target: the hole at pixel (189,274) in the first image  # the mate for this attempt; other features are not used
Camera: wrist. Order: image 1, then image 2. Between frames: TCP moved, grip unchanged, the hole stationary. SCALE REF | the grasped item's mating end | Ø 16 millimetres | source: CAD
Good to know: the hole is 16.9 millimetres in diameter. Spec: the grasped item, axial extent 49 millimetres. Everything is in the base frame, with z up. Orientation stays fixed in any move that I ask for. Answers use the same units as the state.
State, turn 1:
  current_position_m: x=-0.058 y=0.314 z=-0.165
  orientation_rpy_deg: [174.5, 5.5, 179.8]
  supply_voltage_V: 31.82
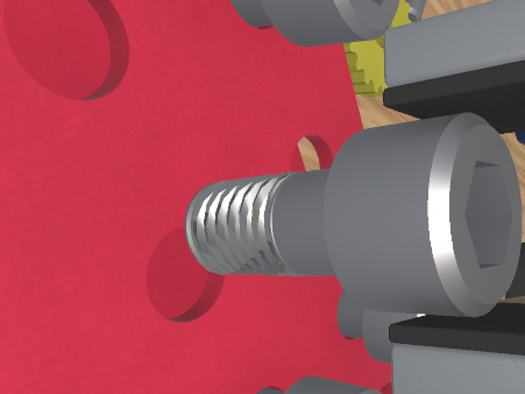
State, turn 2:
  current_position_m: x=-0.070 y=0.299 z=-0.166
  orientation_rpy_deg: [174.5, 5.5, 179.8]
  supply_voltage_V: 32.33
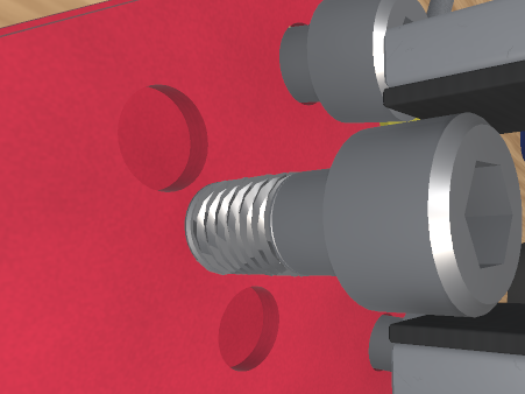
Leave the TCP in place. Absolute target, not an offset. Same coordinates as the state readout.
x=-0.070 y=0.299 z=-0.166
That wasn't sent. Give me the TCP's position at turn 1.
x=-0.058 y=0.314 z=-0.165
